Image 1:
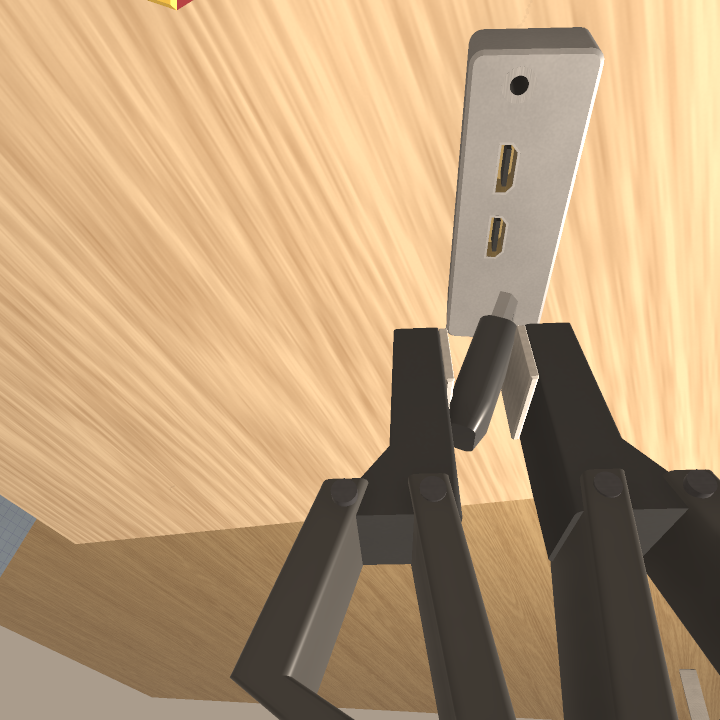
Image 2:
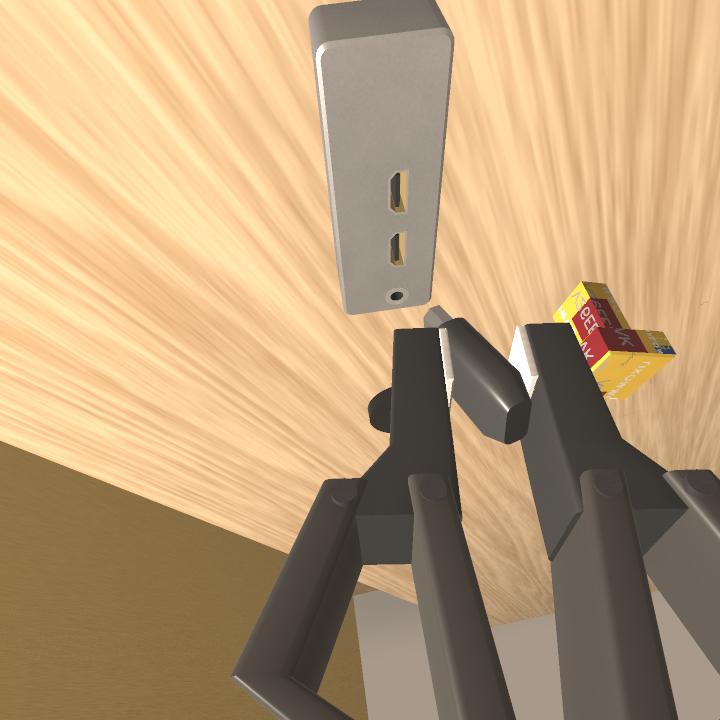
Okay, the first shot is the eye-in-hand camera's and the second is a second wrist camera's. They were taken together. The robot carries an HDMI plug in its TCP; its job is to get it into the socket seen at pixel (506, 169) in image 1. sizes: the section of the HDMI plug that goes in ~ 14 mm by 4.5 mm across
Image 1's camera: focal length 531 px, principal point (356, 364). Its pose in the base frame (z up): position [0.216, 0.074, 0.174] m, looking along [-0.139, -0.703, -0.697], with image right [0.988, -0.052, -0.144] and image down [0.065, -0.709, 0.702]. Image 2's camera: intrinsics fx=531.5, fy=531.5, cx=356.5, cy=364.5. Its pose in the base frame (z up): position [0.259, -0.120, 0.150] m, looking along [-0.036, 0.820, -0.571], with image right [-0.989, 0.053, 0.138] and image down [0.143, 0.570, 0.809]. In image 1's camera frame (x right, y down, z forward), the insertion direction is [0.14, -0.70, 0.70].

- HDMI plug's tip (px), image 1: (506, 310)
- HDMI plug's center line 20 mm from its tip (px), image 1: (483, 375)
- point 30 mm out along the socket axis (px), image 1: (512, 223)
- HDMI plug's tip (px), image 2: (431, 329)
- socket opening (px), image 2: (397, 250)
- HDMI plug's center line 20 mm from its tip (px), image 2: (473, 375)
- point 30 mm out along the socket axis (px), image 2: (415, 318)
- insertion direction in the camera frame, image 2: [-0.14, -0.81, 0.57]
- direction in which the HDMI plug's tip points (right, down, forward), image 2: [-0.39, -0.58, 0.71]
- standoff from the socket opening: 46.2 mm
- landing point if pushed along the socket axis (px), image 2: (398, 213)
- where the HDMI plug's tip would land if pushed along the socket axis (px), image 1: (498, 216)
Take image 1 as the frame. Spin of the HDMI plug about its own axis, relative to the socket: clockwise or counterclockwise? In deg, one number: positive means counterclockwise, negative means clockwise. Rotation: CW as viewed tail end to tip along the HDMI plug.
0
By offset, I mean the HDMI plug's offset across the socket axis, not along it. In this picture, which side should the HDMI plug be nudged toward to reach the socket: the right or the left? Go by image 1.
It should be nudged toward the right.
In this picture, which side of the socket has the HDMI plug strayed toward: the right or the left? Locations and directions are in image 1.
It has strayed toward the left.
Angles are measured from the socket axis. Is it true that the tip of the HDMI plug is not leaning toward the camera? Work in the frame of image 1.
No
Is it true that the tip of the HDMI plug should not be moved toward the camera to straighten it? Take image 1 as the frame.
Yes
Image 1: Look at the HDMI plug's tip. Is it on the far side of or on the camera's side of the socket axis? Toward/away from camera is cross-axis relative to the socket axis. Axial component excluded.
far side
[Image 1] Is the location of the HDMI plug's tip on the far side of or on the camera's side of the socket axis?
far side
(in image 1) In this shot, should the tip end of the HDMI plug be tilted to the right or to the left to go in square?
It should be tilted to the left.
